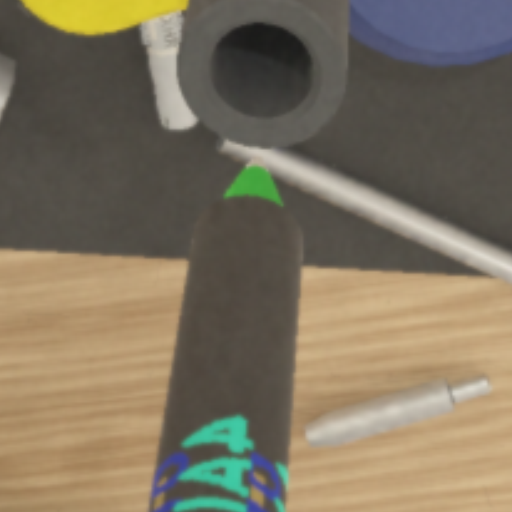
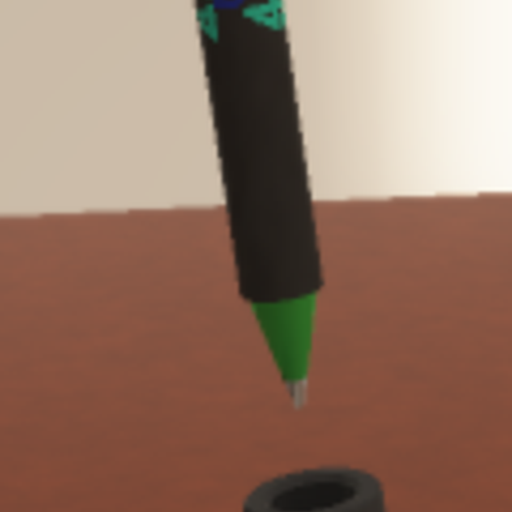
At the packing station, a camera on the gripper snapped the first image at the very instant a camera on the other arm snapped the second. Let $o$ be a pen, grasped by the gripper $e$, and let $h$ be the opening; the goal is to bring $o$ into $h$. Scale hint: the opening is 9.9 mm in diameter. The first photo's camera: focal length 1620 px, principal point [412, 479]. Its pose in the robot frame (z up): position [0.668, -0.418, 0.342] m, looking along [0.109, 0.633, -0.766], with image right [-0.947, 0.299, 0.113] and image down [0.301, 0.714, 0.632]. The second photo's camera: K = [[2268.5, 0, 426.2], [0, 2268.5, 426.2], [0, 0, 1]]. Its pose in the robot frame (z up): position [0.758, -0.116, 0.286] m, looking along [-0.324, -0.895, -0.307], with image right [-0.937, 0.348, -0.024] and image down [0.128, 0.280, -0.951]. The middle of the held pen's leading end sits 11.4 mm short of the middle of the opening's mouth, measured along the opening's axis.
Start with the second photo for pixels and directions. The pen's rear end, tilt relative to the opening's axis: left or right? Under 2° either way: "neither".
neither
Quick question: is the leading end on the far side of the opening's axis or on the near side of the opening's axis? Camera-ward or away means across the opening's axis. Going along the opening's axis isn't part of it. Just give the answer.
Near side
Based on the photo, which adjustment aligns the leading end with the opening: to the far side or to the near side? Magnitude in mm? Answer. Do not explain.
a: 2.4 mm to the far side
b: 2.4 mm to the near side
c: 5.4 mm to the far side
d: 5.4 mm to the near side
a
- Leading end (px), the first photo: [257, 159]
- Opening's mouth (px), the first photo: [261, 75]
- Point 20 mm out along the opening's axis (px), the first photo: [248, 186]
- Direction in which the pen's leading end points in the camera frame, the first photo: [-0.01, -0.66, 0.75]
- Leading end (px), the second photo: [299, 406]
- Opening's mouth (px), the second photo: [312, 492]
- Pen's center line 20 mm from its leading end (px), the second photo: [273, 234]
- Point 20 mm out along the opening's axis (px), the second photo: [287, 327]
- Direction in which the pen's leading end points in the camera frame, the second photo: [0.12, 0.93, 0.33]
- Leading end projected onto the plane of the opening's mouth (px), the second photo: [313, 500]
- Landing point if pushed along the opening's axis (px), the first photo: [264, 98]
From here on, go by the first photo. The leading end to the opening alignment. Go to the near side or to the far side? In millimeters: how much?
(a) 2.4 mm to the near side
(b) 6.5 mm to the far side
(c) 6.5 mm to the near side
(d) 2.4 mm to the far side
a
